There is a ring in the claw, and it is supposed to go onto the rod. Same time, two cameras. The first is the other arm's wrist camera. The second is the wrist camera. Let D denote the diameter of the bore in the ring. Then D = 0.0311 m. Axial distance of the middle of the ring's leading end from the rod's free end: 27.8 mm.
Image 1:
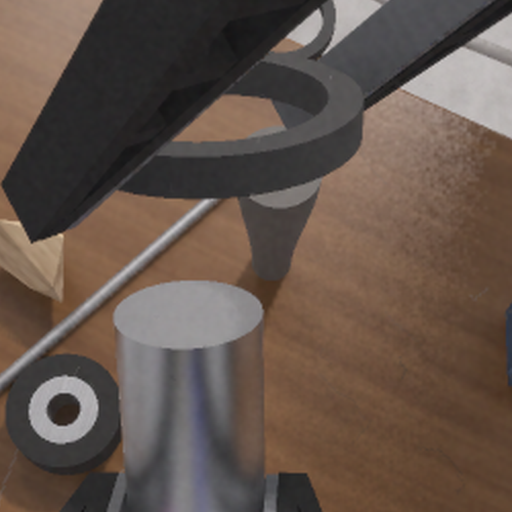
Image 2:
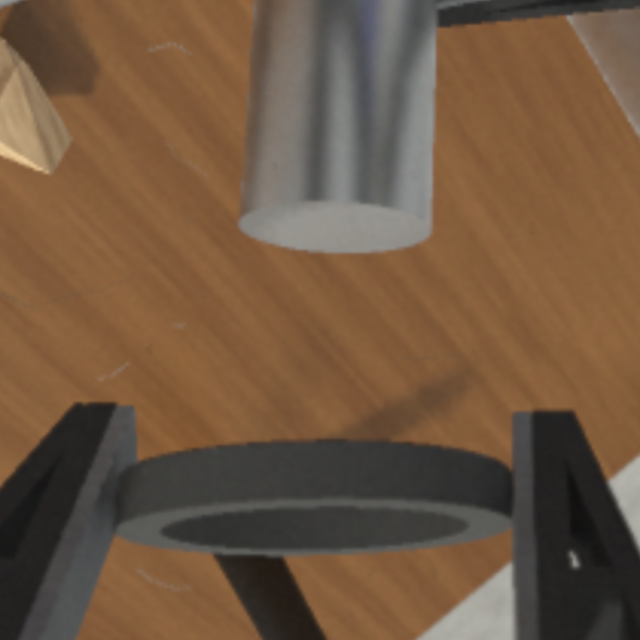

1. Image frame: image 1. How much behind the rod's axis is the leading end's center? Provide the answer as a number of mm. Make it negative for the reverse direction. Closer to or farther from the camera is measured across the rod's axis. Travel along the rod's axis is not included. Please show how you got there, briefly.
Image 1: leading end at [209, 135], rod at [188, 312]
Image 2: leading end at [316, 476], rod at [335, 228]
Let g be the gap along the axis, d the offset away from image 1's camera, and s the offset to the right in image 1
s ≈ 3.7 mm
In image 1 it looks 22.9 mm out along the axis: 0.89 g + 0.46 d - 0.01 s = 22.9
In image 2 it looks -0.7 mm across the axis (right is positive): -0.6 d - 0.8 s = -0.7
Solving: g = 27.7 mm, d = -3.8 mm
Answer: -3.8

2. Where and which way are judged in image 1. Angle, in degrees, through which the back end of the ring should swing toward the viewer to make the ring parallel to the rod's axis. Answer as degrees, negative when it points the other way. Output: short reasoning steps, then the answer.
If it were straight, the ring would be seen about 72° from end-on
It's seen about 68° from end-on
Its back end leans 72 - 68 = 4° toward the viewer, so its leading end points away from the viewer
Answer: -4

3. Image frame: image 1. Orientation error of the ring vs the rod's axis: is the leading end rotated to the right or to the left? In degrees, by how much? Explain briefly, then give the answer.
Leading end at [209, 135]
10 mm back along its center line: [206, 61]
If it were straight, that would be at [206, 60]
The difference has a component of 0.7 px to the left
At about 7.93 px/mm, that's 0.7 / 7.93 = 0.1 mm
Its back end leans asin(0.1 / 10) = 1° that way, so its leading end points to the right
Answer: right, 1°

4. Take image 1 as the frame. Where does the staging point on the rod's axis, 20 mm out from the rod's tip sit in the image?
[182, 182]

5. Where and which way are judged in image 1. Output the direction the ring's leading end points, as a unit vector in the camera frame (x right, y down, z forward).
[0.00, 0.88, 0.47]

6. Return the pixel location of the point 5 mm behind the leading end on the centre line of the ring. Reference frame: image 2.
[316, 525]

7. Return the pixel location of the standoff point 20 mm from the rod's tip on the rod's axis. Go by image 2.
[326, 408]

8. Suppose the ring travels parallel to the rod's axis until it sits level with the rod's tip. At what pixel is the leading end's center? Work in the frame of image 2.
[329, 215]

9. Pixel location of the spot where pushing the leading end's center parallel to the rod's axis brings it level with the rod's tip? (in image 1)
[215, 323]
